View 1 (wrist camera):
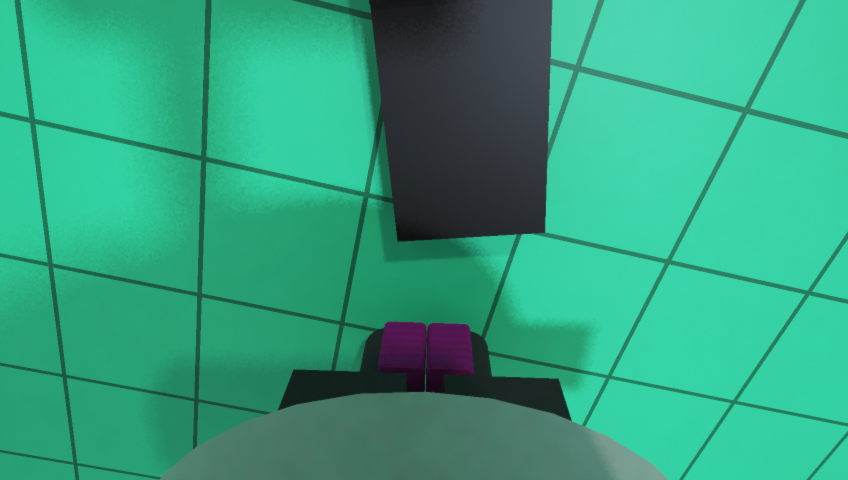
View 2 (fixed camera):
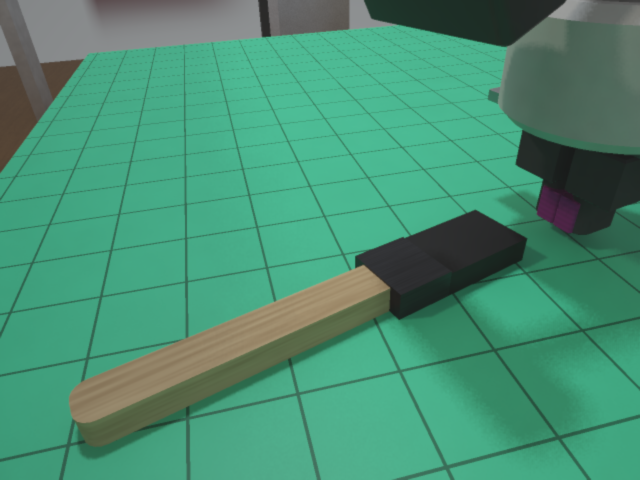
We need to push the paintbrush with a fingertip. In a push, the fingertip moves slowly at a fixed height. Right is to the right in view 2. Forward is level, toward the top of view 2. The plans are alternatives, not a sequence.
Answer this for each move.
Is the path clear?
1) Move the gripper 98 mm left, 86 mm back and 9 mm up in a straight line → No
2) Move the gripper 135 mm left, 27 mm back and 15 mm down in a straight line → No
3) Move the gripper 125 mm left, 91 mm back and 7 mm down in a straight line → No
